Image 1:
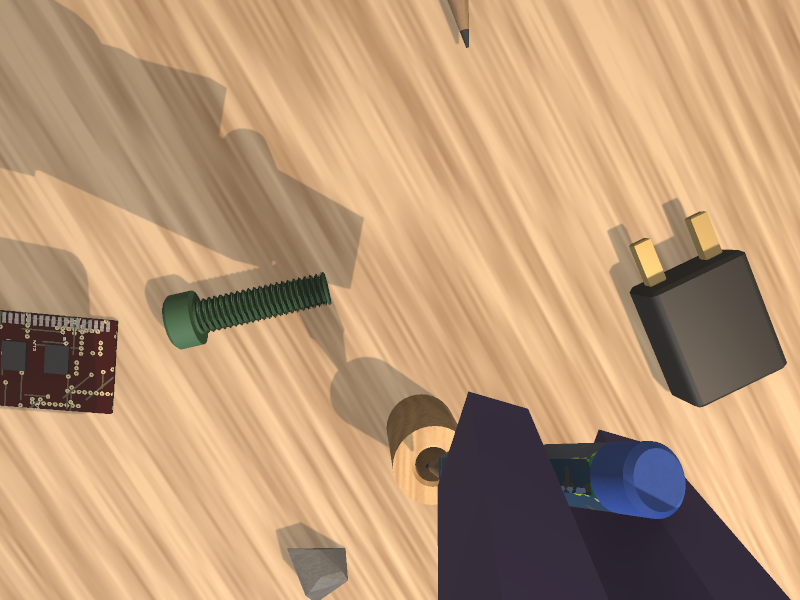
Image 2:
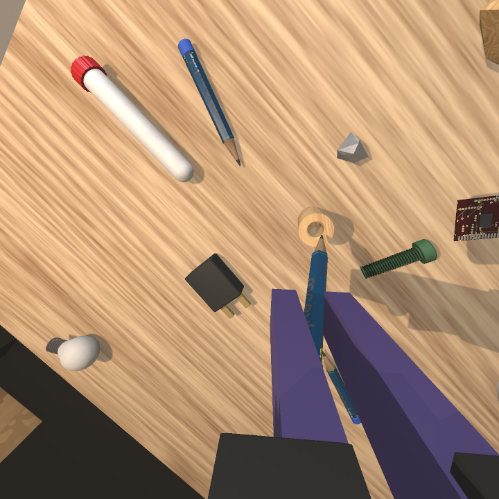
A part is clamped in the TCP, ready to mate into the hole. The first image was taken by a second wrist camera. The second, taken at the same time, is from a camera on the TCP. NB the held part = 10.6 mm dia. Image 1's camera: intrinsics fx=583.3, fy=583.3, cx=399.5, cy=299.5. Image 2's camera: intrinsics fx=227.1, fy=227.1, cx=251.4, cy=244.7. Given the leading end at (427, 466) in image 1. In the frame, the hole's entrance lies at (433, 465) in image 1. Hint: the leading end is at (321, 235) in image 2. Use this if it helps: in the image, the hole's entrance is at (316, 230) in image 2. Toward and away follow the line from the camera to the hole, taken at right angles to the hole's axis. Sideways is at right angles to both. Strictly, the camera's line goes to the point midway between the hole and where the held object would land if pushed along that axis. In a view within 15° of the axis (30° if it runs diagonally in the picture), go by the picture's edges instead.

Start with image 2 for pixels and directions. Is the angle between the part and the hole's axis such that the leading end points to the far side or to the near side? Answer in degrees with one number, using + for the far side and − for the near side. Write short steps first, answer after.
Leading end at (321, 235)
50 mm back along its center line: (316, 291)
If it were straight, that would be at (334, 261)
The difference has a component of 25.8 px to the far side
At about 1.8 px/mm, that's 25.8 / 1.8 = 14.3 mm
Its back end leans asin(14.3 / 50) = 17° that way, so its leading end points to the near side
So: -17
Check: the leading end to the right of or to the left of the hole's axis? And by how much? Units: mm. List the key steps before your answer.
Leading end at (321, 235), hole at (316, 230)
Gap along the axis ≈ 6.8 mm
Pushed straight in, it lands at (320, 233)
Its miss has a component of 3.2 px right
Scale that way ≈ 1.43 px/mm
Offset = 3.2 / 1.43 = 2.2 mm
So: Right, 2.2 mm
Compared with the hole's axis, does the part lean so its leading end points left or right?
Right
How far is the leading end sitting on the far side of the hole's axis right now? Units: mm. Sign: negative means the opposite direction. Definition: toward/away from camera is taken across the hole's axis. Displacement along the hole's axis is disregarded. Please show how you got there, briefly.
Image 2: leading end at (321, 235), hole at (316, 230)
Image 1: leading end at (427, 466), hole at (433, 465)
Let g be the gap along the axis, d the offset away from image 2's camera, and s the offset to the right in image 2
s ≈ 2.2 mm
In image 2 it looks 4.7 mm out along the axis: 0.25 g + 0.97 d - 0.02 s = 4.7
In image 1 it looks -0.4 mm out along the axis: 0.39 g - 0.91 d - 0.1 s = -0.4
Solving: g = 6.8 mm, d = 3.1 mm
So: 3.1
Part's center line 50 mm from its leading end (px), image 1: (504, 470)
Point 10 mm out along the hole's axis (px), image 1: (438, 479)
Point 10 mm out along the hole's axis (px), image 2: (317, 233)
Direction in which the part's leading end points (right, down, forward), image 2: [0.28, -0.63, 0.72]
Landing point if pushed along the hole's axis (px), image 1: (424, 457)
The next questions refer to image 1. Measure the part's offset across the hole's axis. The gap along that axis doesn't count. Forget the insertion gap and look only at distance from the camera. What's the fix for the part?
Move it away from the camera.
